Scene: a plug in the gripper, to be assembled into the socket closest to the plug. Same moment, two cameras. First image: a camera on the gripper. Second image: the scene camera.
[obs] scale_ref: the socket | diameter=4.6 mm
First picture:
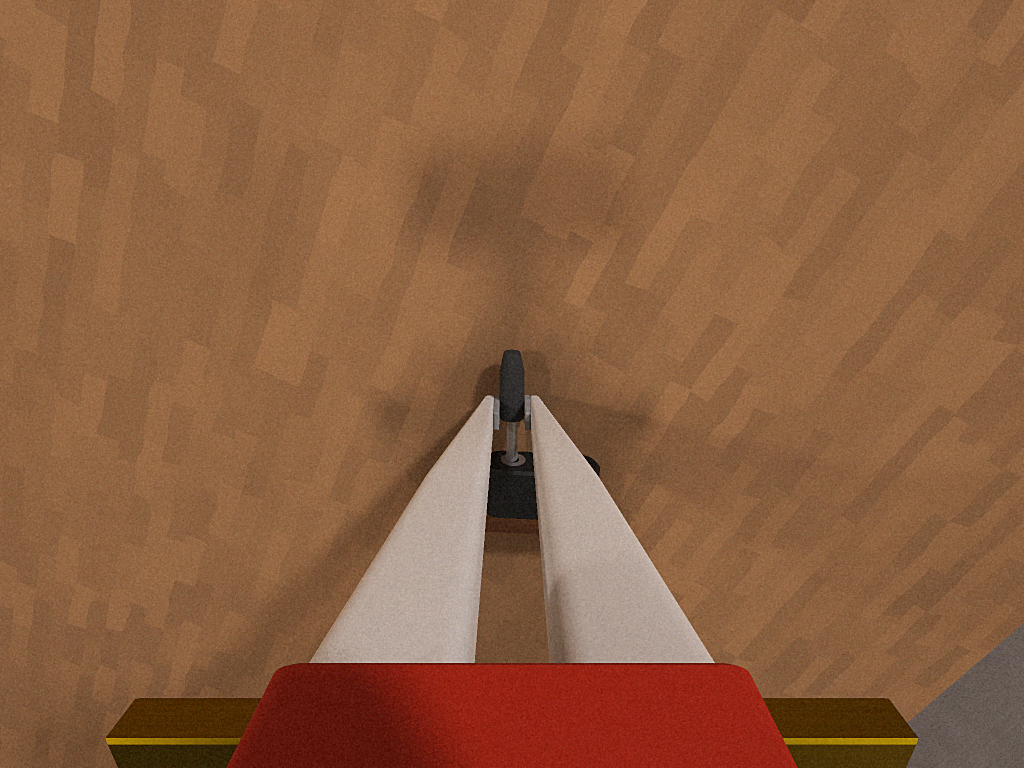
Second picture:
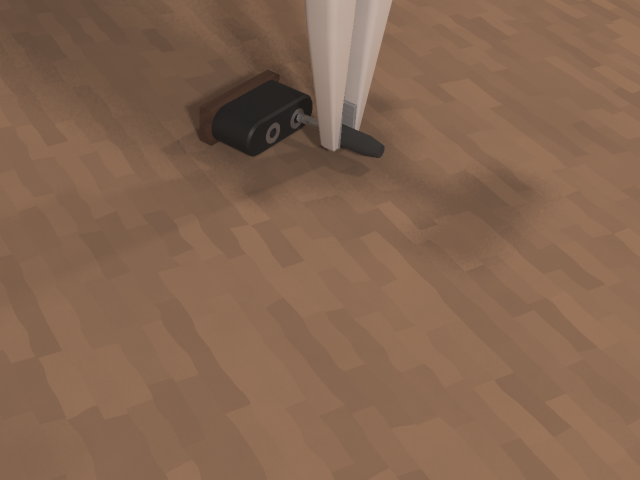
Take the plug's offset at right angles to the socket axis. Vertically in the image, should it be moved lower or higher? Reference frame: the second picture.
Lower
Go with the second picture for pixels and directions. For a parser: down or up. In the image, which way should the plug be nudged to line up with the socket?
down
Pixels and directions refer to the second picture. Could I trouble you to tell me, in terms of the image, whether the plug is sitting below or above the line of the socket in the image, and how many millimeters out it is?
Above, 1.0 mm
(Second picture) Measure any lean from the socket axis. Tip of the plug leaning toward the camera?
Yes
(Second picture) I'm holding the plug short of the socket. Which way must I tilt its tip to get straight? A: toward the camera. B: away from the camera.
B
